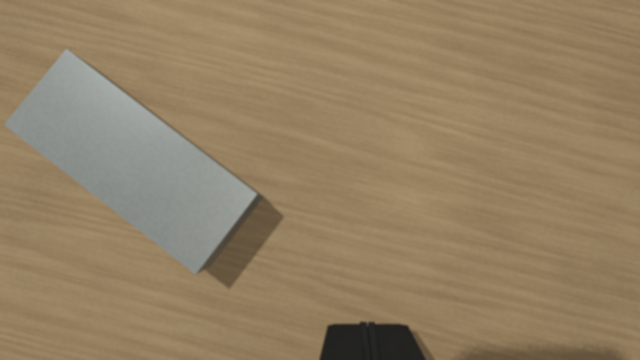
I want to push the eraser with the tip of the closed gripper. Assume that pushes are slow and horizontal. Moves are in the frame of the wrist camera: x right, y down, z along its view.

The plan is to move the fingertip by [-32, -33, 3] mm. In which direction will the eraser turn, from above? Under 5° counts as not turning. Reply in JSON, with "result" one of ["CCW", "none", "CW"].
{"result": "CCW"}
